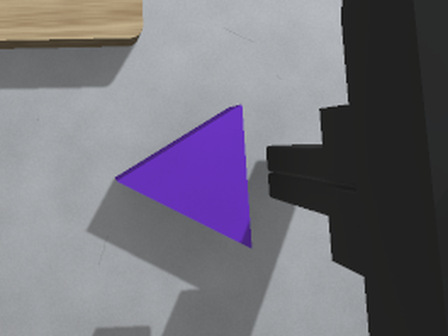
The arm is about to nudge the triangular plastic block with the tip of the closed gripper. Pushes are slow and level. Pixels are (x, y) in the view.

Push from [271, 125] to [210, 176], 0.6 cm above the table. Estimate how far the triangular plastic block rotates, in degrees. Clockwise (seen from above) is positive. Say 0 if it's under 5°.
0
